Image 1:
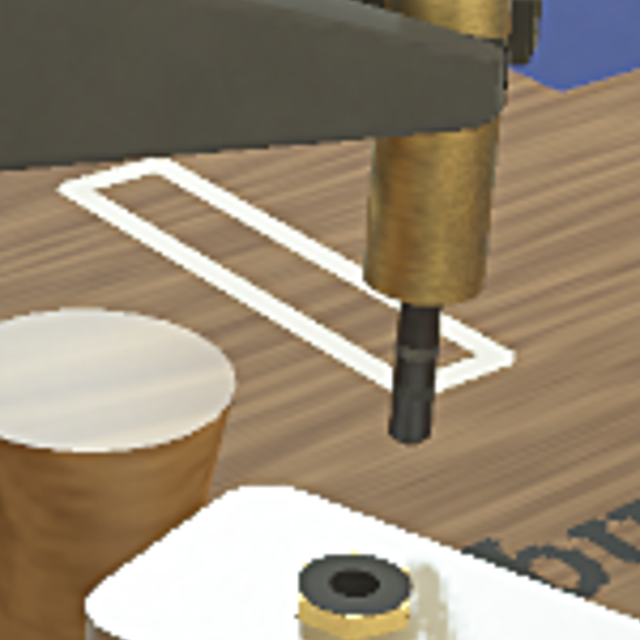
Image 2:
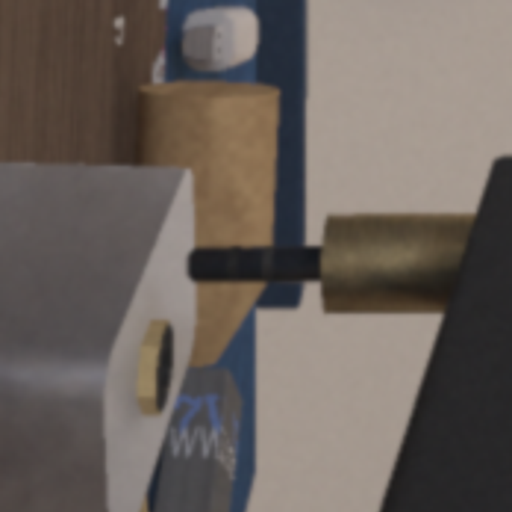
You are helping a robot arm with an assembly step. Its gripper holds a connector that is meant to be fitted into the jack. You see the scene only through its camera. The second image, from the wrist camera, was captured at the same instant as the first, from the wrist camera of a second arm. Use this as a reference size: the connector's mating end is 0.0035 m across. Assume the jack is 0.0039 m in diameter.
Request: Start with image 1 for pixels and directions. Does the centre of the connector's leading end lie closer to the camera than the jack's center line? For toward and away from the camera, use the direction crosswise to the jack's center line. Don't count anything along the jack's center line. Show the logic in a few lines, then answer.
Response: Image 1: tip at (409, 438), jack at (354, 584)
Image 2: tip at (189, 264), jack at (164, 367)
Let g be the gap along the axis, d the offset away from image 1's camera, and s the offset to the right in image 1
s ≈ 3.5 mm
In image 1 it looks 11.9 mm out along the axis: 0.84 g + 0.54 d - 0.01 s = 11.9
In image 2 it looks 1.4 mm out along the axis: 0.98 g - 0.17 d + 0.08 s = 1.4
Solving: g = 3.9 mm, d = 16.0 mm
Answer: No

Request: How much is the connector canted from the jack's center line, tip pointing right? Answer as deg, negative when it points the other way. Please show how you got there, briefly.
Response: Tip at (409, 438)
30 mm back along its center line: (439, 90)
If it were straight, that would be at (434, 97)
The difference has a component of 4.7 px right
At about 12.98 px/mm, that's 4.7 / 12.98 = 0.4 mm
Its back end leans asin(0.4 / 30) = 1° that way, so its tip points left
Answer: -1

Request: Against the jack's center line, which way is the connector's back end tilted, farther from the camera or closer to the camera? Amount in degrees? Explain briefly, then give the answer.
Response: Tip at (409, 438)
30 mm back along its center line: (439, 90)
If it were straight, that would be at (434, 97)
The difference has a component of 7.3 px farther from the camera
At about 4.97 px/mm, that's 7.3 / 4.97 = 1.5 mm
Its back end leans asin(1.5 / 30) = 3° that way, so its tip points closer to the camera
Answer: Farther, 3 degrees

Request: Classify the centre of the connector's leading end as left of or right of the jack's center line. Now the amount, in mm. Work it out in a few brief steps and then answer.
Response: Tip at (409, 438), jack at (354, 584)
Gap along the axis ≈ 3.9 mm
Pushed straight in, it lands at (406, 480)
Its miss has a component of 44.1 px right
Scale that way ≈ 12.69 px/mm
Offset = 44.1 / 12.69 = 3.5 mm
Answer: Right, 3.5 mm
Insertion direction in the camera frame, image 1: [-0.05, 0.92, 0.38]
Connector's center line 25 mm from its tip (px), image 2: (435, 263)
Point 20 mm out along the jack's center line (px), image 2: (351, 372)
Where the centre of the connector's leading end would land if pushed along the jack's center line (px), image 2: (150, 263)
